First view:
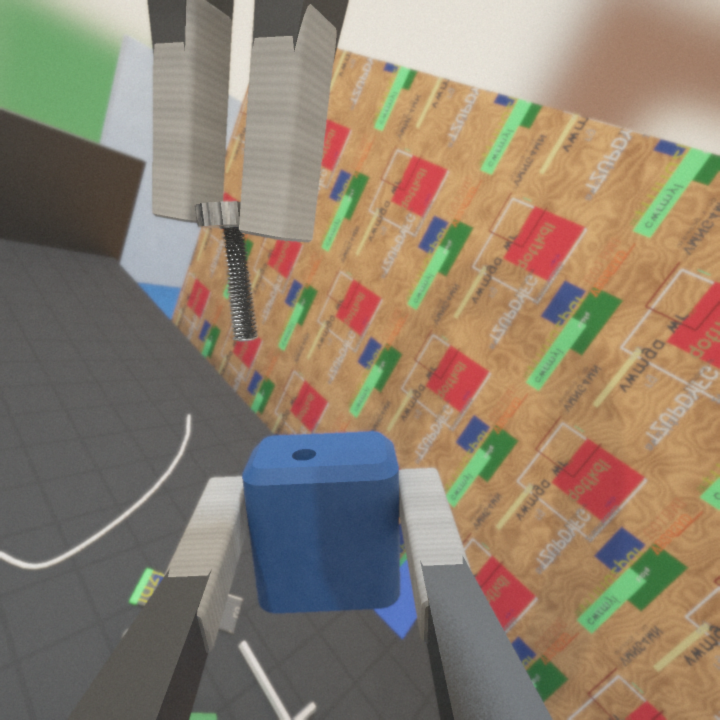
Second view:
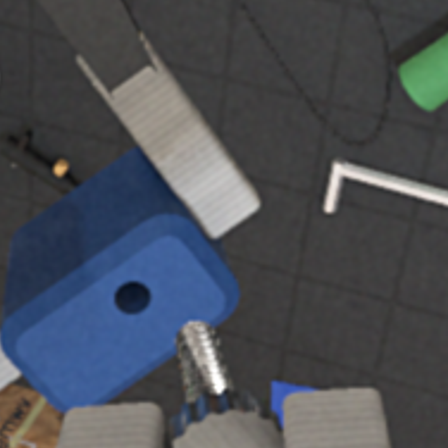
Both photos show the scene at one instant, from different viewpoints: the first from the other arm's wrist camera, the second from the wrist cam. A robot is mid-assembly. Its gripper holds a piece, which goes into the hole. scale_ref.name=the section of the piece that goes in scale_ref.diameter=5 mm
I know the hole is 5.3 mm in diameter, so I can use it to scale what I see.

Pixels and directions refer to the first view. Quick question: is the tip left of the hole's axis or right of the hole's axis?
Left
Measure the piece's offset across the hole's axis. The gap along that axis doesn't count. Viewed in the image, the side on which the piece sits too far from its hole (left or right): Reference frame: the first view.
Left
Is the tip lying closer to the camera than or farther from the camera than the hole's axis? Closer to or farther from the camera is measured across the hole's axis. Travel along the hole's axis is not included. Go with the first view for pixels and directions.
Closer
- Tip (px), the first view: (245, 338)
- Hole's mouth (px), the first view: (304, 454)
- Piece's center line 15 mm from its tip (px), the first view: (236, 258)
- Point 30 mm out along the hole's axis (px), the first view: (292, 317)
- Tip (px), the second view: (195, 339)
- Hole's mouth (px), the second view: (132, 297)
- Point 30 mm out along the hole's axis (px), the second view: (150, 415)
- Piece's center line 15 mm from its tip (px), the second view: (214, 410)
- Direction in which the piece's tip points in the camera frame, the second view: [-0.20, -0.32, 0.93]
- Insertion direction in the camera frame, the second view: [-0.20, -0.32, 0.93]
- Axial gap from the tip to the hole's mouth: 27 mm
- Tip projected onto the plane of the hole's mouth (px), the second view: (171, 246)
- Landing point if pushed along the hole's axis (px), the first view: (259, 463)
